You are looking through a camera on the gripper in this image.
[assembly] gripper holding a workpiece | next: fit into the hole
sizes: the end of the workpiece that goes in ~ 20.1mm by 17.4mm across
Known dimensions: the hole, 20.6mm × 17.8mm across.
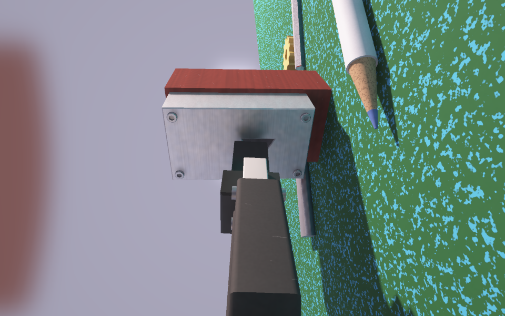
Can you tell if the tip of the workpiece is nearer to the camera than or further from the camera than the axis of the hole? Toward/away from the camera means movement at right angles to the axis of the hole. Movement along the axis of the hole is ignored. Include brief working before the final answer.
Tip at (250, 148), hole at (257, 147)
Gap along the axis ≈ 3.7 mm
Pushed straight in, it lands at (250, 145)
Its miss has a component of 2.6 px nearer to the camera
Scale that way ≈ 1.35 px/mm
Offset = 2.6 / 1.35 = 1.9 mm
Answer: nearer
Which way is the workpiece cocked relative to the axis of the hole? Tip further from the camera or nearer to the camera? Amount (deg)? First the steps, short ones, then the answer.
Tip at (250, 148)
10 mm back along its center line: (250, 158)
If it were straight, that would be at (251, 157)
The difference has a component of 0.5 px further from the camera
At about 1.41 px/mm, that's 0.5 / 1.41 = 0.4 mm
Its tail end leans asin(0.4 / 10) = 2° that way, so its tip points nearer to the camera
Answer: 2° nearer
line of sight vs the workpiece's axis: 34°
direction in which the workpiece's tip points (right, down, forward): [0.00, -0.58, 0.81]
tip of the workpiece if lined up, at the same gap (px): (258, 150)
